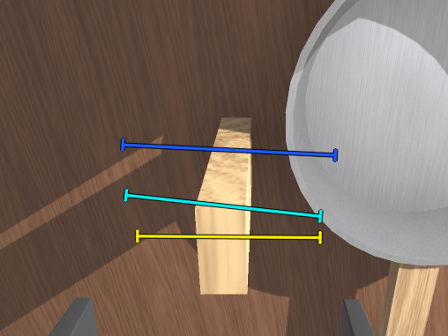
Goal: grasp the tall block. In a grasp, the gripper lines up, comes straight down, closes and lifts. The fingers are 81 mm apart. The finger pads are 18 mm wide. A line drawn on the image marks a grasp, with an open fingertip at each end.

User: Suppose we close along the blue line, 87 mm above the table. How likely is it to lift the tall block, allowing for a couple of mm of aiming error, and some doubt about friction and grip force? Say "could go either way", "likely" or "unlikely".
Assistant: unlikely
